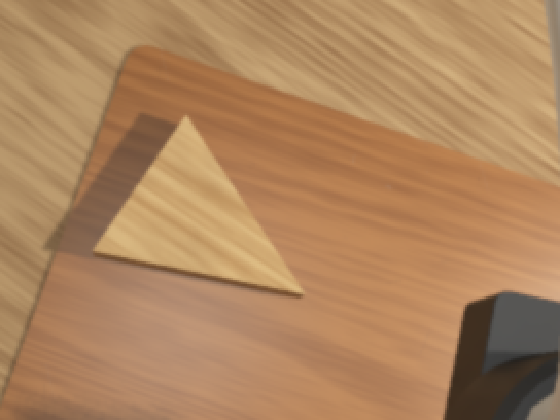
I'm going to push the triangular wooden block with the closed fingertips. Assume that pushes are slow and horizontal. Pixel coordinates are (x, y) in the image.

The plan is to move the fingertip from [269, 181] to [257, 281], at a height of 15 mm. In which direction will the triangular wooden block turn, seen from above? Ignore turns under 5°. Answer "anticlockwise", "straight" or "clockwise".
clockwise

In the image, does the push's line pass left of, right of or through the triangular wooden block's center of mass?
Right of it
